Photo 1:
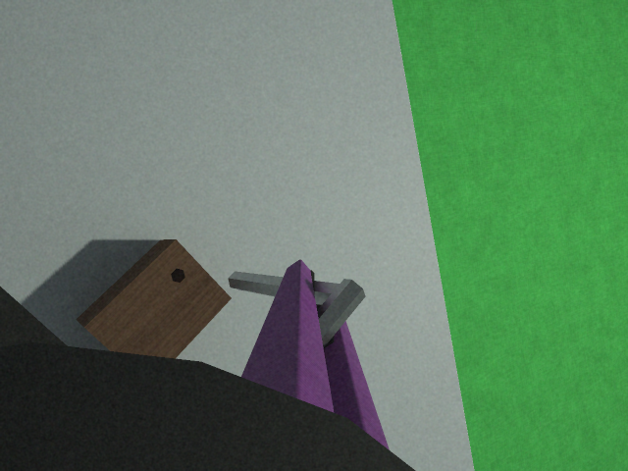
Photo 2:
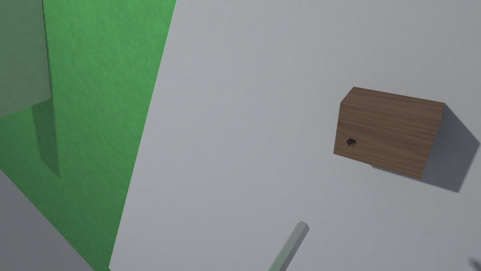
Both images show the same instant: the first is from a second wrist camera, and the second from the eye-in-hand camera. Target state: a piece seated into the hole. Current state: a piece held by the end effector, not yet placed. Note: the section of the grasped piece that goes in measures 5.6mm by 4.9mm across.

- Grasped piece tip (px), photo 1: (236, 280)
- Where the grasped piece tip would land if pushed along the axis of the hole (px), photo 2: (351, 147)
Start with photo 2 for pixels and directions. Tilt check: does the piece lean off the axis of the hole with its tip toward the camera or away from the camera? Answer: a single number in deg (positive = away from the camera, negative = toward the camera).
0
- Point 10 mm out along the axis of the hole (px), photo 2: (346, 151)
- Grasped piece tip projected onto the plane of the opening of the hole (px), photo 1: (172, 270)
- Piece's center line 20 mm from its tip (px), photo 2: (282, 261)
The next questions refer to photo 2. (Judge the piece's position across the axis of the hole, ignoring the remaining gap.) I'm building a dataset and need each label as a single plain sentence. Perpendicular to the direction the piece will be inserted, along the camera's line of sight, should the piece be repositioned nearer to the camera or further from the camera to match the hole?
It should be repositioned nearer to the camera.
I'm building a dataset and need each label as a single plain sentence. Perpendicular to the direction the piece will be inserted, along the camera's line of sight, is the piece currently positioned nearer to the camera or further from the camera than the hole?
It is positioned further from the camera.
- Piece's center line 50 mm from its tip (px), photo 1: (324, 294)
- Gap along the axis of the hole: 67 mm
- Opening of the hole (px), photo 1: (178, 275)
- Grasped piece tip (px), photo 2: (303, 225)
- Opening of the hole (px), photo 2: (351, 142)
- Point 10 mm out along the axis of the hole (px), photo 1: (185, 276)
